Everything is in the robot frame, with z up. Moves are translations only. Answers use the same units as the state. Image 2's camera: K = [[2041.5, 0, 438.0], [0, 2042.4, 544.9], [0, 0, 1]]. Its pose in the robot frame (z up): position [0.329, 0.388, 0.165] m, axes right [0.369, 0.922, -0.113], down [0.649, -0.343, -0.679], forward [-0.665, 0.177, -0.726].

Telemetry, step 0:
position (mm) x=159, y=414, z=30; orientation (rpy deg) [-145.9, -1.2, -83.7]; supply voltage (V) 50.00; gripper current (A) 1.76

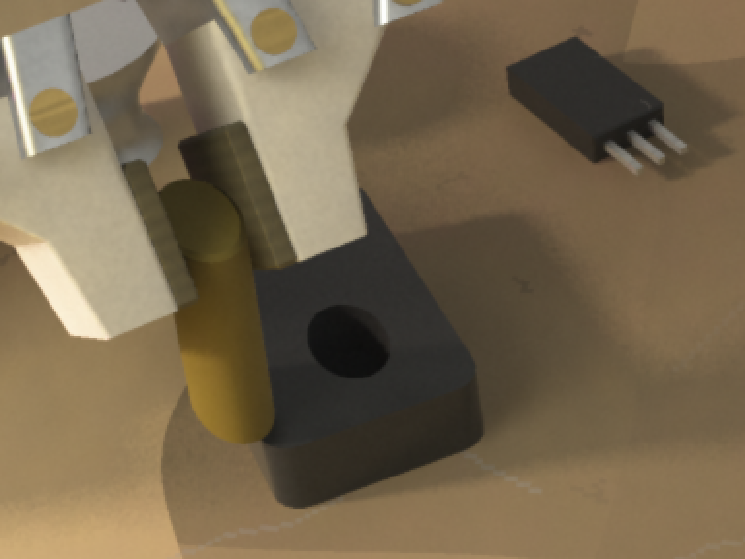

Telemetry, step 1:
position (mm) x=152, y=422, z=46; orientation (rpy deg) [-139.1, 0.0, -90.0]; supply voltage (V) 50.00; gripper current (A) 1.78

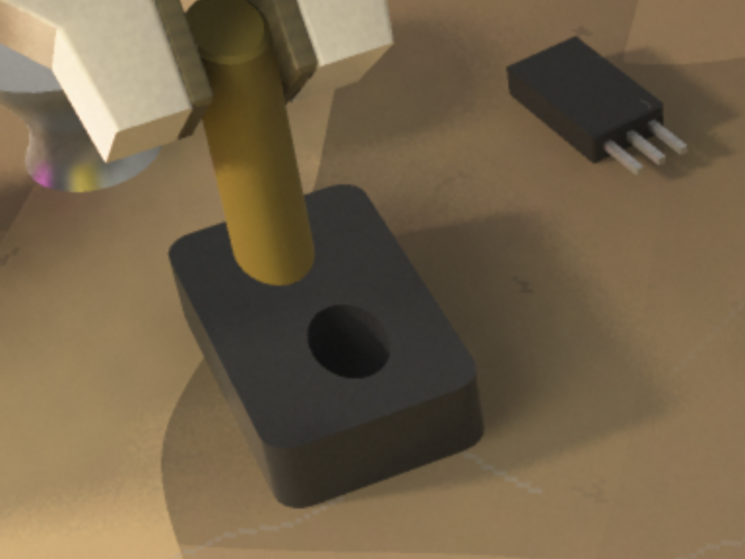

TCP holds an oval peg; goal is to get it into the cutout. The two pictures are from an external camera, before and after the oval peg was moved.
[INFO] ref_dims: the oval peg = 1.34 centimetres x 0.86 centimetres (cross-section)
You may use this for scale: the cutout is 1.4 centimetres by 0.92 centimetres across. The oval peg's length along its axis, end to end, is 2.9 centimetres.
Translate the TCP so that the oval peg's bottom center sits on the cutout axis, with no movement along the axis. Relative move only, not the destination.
x=0, y=6, z=0

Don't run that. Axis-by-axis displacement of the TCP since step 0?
x=-7, y=8, z=16
